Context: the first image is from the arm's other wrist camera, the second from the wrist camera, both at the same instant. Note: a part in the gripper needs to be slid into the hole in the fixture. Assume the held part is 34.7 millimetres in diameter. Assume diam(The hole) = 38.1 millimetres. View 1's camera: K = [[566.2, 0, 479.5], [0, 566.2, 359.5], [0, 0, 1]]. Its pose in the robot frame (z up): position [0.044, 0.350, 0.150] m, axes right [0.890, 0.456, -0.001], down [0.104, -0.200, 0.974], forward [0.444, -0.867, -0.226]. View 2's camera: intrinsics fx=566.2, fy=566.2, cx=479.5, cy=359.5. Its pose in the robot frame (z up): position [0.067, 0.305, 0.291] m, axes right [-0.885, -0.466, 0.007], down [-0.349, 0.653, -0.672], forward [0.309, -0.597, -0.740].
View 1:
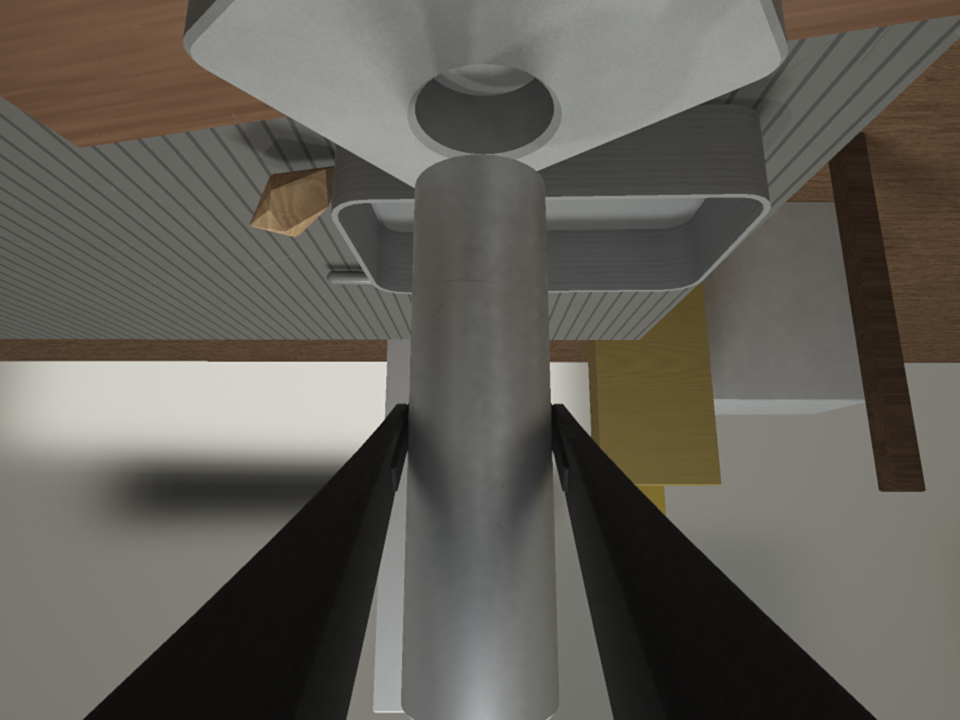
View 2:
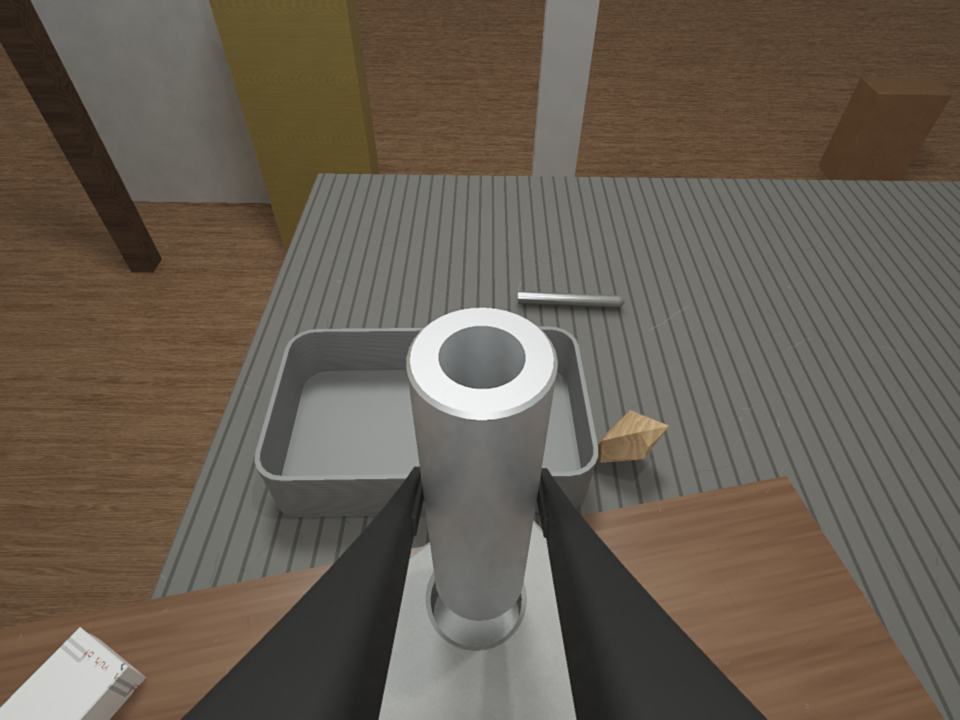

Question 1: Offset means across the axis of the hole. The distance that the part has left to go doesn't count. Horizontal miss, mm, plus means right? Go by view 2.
1 mm

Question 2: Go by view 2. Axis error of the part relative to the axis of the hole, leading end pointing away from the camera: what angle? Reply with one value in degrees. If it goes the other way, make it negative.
-1

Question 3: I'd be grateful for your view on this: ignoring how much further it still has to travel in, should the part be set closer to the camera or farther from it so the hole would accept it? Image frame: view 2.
closer

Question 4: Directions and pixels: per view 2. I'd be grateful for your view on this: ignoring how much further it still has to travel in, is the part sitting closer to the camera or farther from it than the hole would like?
farther
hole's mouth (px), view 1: (484, 120)
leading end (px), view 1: (480, 191)
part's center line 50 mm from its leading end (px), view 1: (480, 375)
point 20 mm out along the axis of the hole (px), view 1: (484, 186)
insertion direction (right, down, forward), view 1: [0.00, -0.97, 0.23]
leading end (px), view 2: (479, 574)
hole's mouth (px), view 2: (476, 596)
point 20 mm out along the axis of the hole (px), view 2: (476, 577)
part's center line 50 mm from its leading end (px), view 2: (480, 512)
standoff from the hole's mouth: 21 mm
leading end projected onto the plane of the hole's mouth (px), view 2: (479, 594)
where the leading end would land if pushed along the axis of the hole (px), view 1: (480, 122)

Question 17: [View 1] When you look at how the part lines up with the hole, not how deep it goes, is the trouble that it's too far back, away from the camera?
Yes

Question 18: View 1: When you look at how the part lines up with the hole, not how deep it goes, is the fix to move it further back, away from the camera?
No

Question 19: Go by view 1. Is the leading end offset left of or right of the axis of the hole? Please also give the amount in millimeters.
left, 1 mm

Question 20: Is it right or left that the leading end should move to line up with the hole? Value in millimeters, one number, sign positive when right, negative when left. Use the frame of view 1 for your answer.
1
